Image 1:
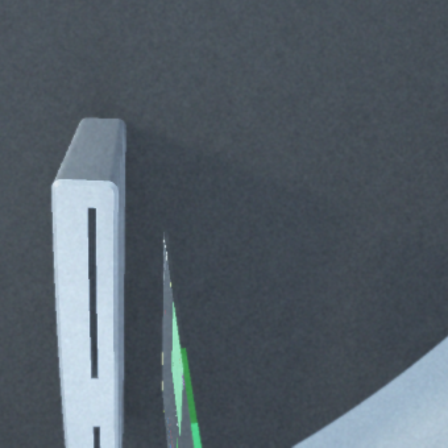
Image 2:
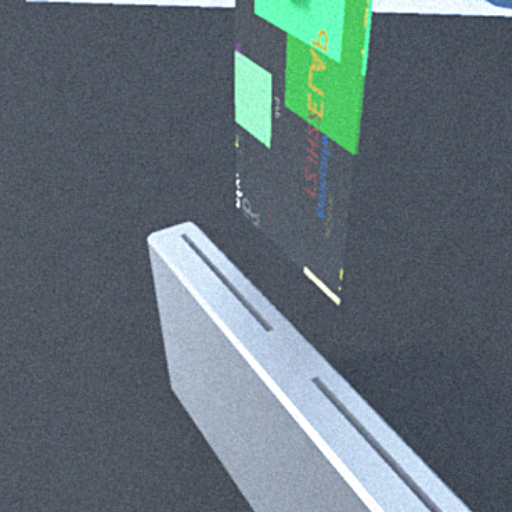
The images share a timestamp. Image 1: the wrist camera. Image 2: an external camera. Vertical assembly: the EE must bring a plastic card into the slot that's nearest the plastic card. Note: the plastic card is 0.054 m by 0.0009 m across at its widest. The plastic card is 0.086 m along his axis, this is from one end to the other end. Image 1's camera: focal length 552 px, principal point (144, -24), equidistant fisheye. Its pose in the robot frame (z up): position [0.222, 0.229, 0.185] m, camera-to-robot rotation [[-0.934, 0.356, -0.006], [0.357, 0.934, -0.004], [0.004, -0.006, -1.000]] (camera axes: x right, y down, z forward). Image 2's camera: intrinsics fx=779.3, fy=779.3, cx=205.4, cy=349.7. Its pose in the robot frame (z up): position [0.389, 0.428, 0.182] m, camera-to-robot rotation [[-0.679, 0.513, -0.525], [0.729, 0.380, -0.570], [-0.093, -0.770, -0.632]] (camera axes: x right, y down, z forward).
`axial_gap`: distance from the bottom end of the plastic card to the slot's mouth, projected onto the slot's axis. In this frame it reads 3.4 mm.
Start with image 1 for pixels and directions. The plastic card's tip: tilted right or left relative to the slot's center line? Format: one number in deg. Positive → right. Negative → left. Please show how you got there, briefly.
Tip at (164, 319)
30 mm back along its center line: (174, 401)
If it were straight, that would be at (169, 396)
The difference has a component of 4.9 px right
At about 4.86 px/mm, that's 4.9 / 4.86 = 1.0 mm
Its back end leans asin(1.0 / 30) = 2° that way, so its tip points left
=> -2

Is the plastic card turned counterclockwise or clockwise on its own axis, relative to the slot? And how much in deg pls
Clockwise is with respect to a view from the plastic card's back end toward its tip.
counterclockwise, 2°

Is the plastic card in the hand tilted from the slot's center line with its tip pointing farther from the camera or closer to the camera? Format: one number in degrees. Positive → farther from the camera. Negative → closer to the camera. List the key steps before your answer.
Tip at (164, 319)
30 mm back along its center line: (174, 401)
If it were straight, that would be at (169, 396)
The difference has a component of 6.0 px farther from the camera
At about 3.23 px/mm, that's 6.0 / 3.23 = 1.9 mm
Its back end leans asin(1.9 / 30) = 4° that way, so its tip points closer to the camera
=> -4

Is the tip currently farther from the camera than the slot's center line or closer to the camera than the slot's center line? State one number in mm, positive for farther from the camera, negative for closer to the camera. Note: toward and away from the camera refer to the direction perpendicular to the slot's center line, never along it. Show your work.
Image 1: tip at (164, 319), slot at (93, 301)
Image 2: tip at (285, 252), slot at (222, 278)
Let g be the gap along the axis, d the offset away from image 1's camera, and s the offset to the right in image 1
s ≈ 18.3 mm
In image 1 it looks 2.1 mm out along the axis: 0.56 g + 0.83 d - 0.09 s = 2.1
In image 2 it looks 5.3 mm out along the axis: 0.83 g - 0.52 d + 0.21 s = 5.3
Solving: g = 3.2 mm, d = 2.3 mm
=> 2.3
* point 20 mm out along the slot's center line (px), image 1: (86, 347)
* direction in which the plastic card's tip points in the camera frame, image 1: [-0.04, -0.06, 1.00]
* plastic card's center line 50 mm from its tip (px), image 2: (291, 75)
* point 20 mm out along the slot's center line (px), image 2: (216, 214)
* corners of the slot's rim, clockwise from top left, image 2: (179, 235), (186, 233), (273, 328), (266, 331)
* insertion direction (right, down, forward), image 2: [0.09, 0.77, 0.63]
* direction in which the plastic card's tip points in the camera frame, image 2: [0.04, 0.74, 0.67]
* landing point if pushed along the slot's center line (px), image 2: (285, 262)
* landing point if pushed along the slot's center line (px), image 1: (164, 311)

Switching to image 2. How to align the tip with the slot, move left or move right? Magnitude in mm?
left, 17.6 mm

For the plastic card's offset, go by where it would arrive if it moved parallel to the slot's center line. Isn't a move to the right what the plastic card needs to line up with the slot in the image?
No
